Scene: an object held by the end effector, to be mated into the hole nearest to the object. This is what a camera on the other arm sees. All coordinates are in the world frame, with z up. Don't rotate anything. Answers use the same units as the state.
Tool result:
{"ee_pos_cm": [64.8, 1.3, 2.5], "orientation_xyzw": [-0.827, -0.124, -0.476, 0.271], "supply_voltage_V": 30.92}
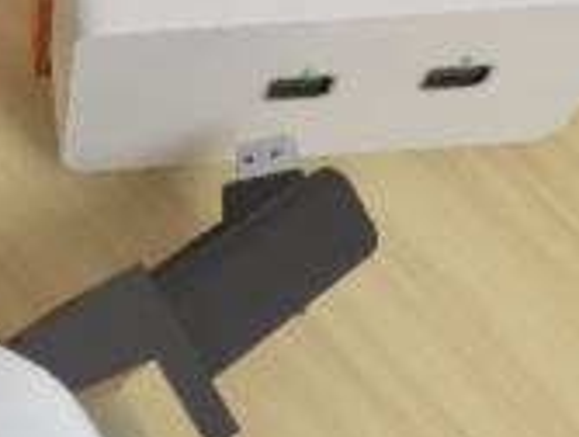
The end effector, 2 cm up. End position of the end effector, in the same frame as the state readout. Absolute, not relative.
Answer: [64.8, 1.3, 4.5]
